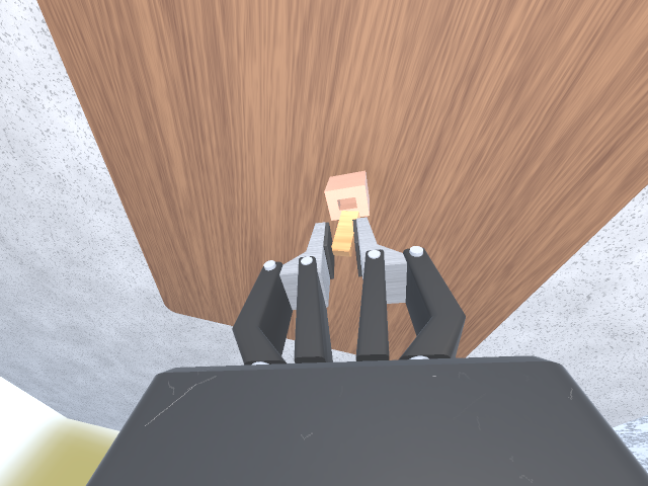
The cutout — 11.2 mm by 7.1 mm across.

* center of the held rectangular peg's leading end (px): (351,213)
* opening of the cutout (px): (347,203)
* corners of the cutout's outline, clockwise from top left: (337,199), (355,197), (357,207), (339,210)
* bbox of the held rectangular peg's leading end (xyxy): [343, 210, 359, 216]
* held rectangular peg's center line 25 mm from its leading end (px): (342,249)
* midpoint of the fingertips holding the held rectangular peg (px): (343,237)
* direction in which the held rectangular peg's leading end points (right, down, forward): [0.25, -0.81, 0.53]
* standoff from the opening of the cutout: 0.0098 m
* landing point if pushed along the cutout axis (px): (352,205)
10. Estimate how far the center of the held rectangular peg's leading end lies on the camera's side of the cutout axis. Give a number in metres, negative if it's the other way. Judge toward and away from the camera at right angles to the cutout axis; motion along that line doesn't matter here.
-0.0009
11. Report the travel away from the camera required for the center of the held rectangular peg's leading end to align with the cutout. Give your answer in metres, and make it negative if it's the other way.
-0.0009
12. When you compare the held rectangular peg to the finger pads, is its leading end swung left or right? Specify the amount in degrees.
right, 15°
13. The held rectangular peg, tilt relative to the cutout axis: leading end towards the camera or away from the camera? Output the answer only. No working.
towards
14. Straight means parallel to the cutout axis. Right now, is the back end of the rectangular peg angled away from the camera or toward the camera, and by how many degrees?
Away from the camera, 20 degrees
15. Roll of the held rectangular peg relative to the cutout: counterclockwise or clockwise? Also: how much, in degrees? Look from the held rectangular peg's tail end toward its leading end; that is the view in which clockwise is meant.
clockwise, 4°
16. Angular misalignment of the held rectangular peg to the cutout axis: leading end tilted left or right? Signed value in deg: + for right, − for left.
+5
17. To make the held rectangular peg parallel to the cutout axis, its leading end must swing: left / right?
left
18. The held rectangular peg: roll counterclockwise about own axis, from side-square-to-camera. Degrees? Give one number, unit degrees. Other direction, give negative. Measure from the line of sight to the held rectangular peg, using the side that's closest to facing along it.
+18
